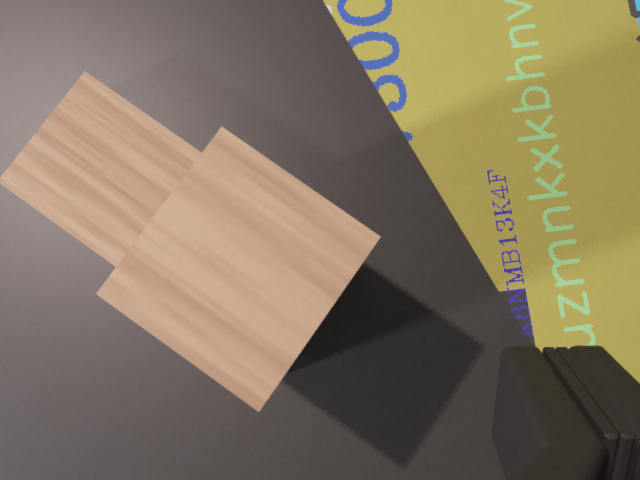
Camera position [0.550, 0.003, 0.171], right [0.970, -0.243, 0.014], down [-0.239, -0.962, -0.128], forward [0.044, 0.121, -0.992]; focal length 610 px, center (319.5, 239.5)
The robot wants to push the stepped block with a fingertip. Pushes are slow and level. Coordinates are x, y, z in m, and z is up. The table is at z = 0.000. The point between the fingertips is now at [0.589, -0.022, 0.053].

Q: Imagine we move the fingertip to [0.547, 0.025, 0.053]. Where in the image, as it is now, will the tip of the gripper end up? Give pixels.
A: [270, 214]

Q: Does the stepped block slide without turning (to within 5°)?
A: No.
